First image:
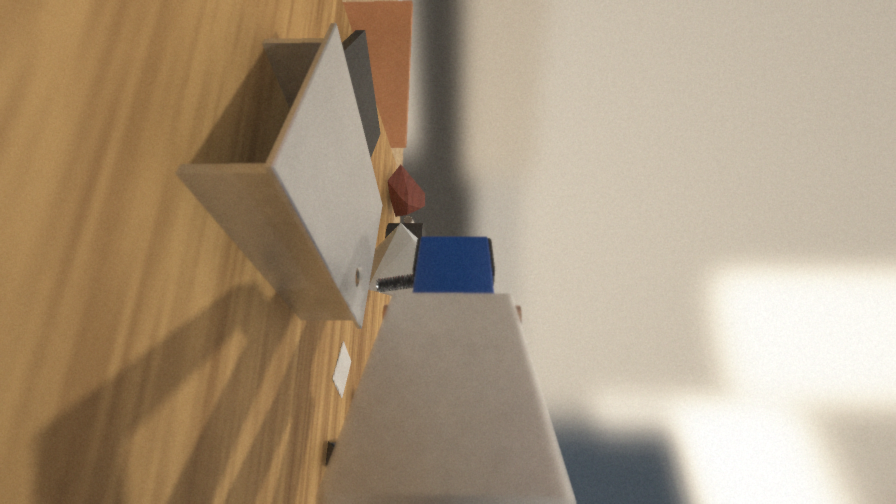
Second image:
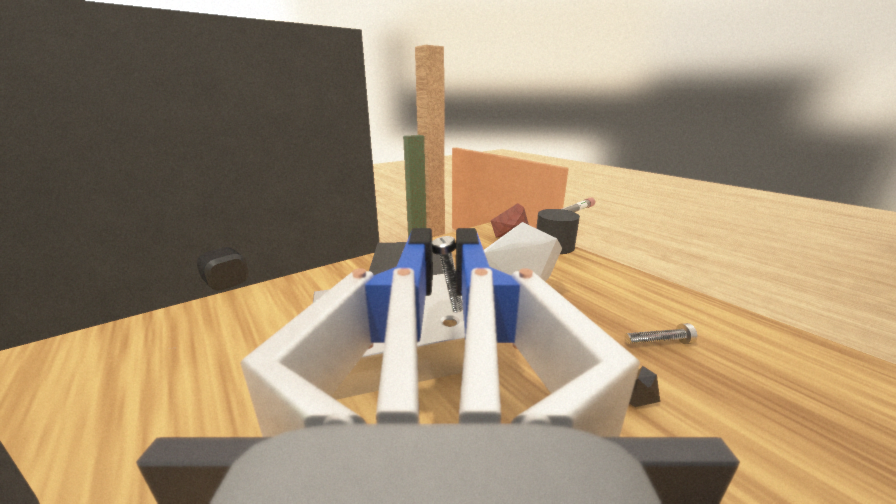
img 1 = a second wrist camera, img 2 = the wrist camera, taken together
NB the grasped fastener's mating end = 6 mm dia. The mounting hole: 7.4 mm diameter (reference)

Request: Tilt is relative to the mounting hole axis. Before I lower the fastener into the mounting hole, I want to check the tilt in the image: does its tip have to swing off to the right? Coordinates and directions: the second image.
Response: No
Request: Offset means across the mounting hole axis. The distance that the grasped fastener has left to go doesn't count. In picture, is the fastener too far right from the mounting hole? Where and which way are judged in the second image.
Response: Yes
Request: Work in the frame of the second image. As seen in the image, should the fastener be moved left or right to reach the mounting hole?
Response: Left
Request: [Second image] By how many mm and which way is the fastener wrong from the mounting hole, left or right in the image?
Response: 4.1 mm right
